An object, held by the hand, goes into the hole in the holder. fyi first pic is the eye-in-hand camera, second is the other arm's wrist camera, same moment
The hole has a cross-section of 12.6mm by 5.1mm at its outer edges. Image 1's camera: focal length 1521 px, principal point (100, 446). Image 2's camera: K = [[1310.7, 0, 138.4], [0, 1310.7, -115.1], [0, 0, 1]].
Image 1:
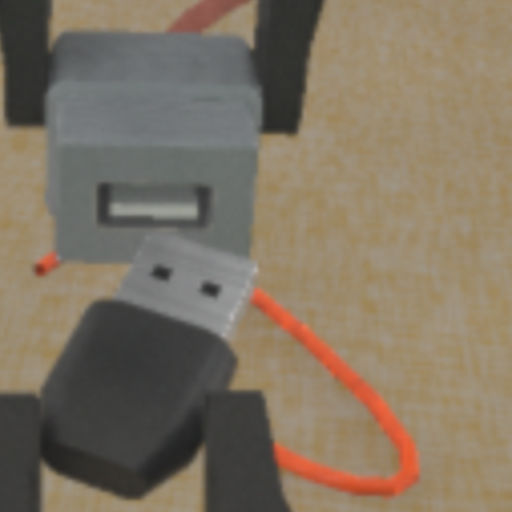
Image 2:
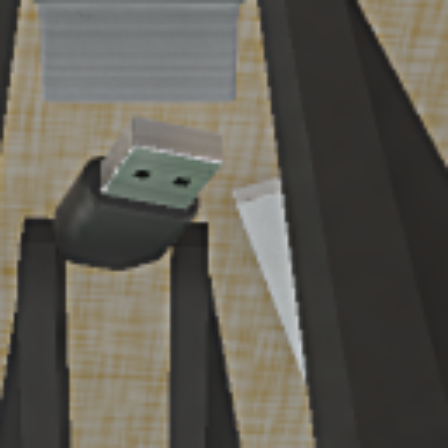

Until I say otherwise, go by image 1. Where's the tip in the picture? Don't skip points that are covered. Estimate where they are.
(203, 259)
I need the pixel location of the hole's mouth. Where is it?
(154, 206)
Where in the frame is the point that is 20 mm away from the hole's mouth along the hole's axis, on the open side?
(158, 290)
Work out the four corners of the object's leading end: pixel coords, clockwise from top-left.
(151, 226), (260, 261), (254, 292), (148, 257)
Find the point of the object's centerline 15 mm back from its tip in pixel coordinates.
(150, 360)
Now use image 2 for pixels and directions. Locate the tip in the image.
(179, 138)
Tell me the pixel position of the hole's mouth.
(138, 68)
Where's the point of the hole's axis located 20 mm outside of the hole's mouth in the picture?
(138, 200)
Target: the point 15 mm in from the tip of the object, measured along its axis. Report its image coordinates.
(134, 198)
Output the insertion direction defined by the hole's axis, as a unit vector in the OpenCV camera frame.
[0.00, -0.89, -0.45]
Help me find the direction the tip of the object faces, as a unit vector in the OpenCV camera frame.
[0.37, -0.65, -0.67]
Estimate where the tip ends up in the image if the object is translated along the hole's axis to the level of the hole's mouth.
(180, 63)
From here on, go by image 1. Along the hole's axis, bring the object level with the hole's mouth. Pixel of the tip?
(198, 214)
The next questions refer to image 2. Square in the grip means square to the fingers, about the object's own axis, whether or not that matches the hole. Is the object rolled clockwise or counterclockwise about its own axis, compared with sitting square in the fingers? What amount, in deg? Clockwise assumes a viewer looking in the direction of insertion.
Clockwise, 3°
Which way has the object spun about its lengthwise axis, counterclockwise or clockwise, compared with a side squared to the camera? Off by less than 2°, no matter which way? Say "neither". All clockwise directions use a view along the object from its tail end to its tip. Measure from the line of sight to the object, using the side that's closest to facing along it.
Clockwise
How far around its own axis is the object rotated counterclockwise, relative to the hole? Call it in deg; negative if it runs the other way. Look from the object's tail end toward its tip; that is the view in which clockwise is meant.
-5
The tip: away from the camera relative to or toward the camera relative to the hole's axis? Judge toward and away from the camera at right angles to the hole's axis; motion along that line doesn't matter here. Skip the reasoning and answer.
Away
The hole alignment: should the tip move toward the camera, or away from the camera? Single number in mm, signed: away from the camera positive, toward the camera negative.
-1.0
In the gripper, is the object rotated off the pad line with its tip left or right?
Right
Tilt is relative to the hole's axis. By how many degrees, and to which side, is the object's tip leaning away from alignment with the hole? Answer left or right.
22 degrees, right
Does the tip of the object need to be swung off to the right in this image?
No.
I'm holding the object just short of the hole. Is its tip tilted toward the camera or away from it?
Toward the camera.
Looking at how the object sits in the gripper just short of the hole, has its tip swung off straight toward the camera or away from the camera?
Its tip has swung 19° toward the camera.
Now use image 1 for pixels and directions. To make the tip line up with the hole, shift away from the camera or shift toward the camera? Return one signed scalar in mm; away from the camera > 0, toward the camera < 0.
-1.5
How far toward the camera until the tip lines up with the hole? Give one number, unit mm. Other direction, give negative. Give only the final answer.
1.5
